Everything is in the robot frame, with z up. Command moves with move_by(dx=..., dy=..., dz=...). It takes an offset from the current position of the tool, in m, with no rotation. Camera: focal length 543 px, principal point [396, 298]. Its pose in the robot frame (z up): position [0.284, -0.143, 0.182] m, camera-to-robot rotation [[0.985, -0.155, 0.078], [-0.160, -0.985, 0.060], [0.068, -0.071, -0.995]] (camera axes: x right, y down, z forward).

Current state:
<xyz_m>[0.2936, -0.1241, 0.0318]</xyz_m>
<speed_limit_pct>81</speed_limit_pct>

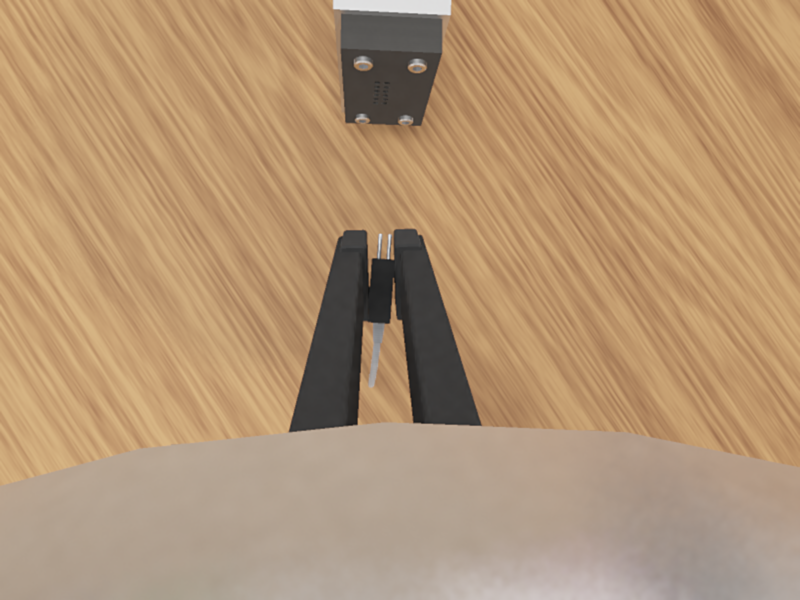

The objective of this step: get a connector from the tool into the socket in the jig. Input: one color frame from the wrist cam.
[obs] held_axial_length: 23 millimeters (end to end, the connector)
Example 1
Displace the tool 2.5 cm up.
move_by(dx=0.0000, dy=0.0000, dz=0.0250)
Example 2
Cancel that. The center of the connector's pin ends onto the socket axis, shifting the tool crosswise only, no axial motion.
move_by(dx=-0.0016, dy=0.0003, dz=-0.0013)
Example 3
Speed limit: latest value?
81%
